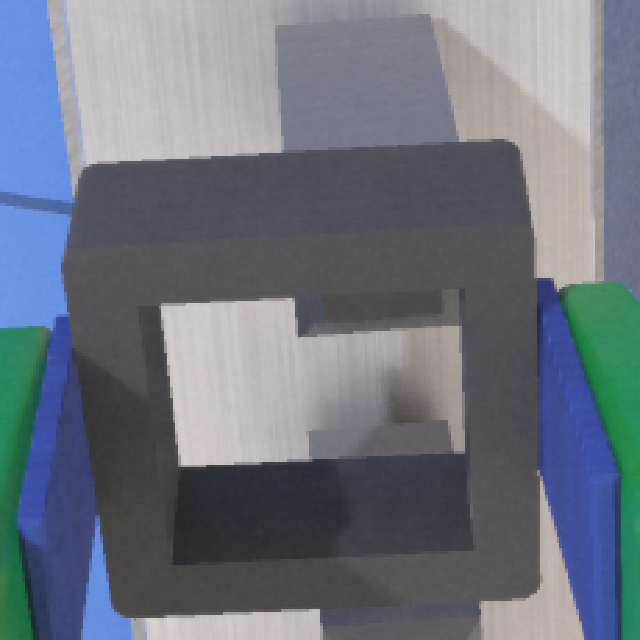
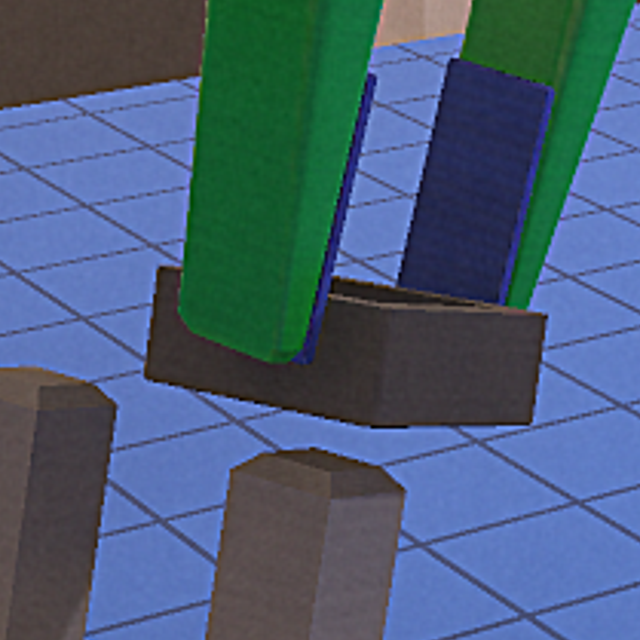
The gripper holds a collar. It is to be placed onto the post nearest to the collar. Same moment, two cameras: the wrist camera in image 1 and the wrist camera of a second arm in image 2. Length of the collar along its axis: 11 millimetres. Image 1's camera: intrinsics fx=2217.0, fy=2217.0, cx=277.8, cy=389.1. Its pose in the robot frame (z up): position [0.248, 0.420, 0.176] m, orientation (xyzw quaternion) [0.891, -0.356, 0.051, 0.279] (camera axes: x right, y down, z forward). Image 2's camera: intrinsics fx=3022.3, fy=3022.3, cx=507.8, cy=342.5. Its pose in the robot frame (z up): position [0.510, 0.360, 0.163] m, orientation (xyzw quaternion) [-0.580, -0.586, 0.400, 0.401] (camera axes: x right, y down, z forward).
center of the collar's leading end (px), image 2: (340, 402)

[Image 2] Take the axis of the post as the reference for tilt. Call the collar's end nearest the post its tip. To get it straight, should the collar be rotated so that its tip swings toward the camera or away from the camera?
Away from the camera

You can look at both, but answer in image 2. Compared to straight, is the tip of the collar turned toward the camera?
Yes
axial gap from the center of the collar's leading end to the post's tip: 4.8 mm
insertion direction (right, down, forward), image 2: [-0.16, 0.98, 0.14]
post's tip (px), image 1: (381, 266)
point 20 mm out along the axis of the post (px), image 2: (353, 255)
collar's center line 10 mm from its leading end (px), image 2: (353, 301)
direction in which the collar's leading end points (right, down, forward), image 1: [0.02, -0.55, 0.84]
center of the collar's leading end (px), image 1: (312, 338)

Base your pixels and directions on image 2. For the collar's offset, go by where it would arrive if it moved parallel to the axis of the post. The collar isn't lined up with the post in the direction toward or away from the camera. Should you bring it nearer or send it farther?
Nearer

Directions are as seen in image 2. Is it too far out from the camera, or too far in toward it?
Too far out from the camera, 5.6 mm.
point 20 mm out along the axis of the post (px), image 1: (402, 415)
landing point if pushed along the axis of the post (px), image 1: (309, 305)
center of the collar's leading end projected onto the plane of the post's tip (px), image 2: (332, 450)
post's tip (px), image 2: (322, 459)

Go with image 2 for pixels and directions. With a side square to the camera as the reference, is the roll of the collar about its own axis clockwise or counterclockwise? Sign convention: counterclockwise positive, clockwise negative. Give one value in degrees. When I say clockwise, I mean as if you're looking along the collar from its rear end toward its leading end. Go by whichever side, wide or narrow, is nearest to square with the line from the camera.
-35.9
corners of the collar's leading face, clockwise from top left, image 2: (136, 378), (312, 379), (537, 426), (371, 429)
